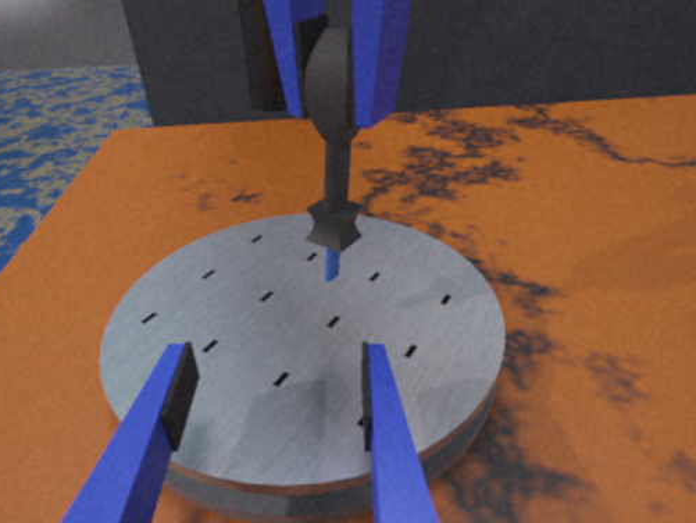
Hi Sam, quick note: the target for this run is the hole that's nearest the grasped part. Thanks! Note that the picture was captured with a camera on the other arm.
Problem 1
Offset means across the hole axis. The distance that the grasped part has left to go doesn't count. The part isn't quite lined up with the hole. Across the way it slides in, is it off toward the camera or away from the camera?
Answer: toward

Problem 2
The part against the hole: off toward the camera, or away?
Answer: toward the camera

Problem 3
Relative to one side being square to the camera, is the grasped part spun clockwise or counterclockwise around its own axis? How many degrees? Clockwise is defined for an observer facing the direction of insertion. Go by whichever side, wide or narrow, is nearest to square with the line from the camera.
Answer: Hard to tell from this view: somewhere between 39 degrees clockwise and 9 degrees clockwise. A closer look or another angle would help.

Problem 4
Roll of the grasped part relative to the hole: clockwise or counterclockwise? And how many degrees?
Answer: Unclear from this view: somewhere between 10 degrees clockwise and 20 degrees counterclockwise. I'd look again from closer, or from another side.

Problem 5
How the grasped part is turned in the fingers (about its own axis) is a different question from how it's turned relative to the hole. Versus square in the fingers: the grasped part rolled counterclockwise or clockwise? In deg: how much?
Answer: Can't tell exactly from this view: somewhere between 19 degrees clockwise and 11 degrees counterclockwise. A closer look or another angle would help.

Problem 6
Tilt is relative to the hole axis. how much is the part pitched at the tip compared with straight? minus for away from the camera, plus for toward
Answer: +4°

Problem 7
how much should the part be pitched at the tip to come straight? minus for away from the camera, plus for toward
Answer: -4°

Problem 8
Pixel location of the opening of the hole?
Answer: (333, 321)

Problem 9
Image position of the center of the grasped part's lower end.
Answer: (332, 278)

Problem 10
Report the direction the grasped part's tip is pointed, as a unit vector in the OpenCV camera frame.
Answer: [-0.05, 0.84, 0.53]

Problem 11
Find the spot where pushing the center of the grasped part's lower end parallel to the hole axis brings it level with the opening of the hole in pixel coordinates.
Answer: (334, 324)

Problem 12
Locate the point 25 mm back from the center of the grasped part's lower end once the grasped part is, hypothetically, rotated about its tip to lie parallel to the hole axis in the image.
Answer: (329, 222)
